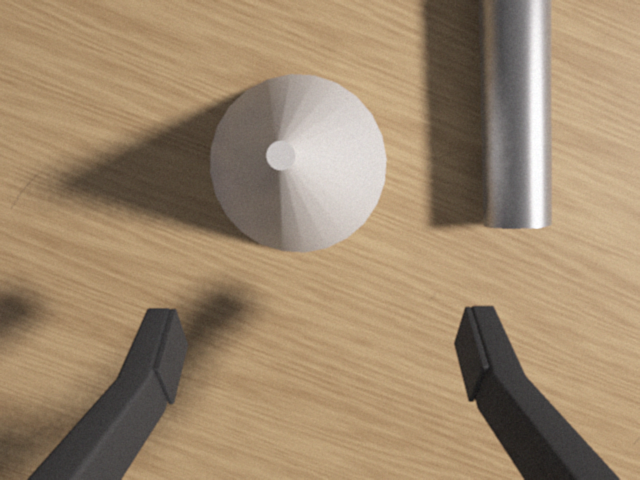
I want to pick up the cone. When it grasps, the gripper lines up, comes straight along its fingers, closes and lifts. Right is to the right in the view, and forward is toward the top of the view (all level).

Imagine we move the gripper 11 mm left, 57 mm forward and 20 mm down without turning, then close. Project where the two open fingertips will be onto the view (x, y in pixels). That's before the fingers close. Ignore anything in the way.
(159, 137) and (413, 135)

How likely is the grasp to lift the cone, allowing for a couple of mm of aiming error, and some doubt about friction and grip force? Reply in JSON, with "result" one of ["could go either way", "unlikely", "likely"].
{"result": "likely"}

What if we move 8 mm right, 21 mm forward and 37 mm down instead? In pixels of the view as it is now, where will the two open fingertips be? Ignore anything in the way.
(231, 239) and (454, 238)

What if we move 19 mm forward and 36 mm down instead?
(208, 245) and (432, 244)

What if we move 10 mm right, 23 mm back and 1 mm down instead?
(218, 400) and (487, 398)
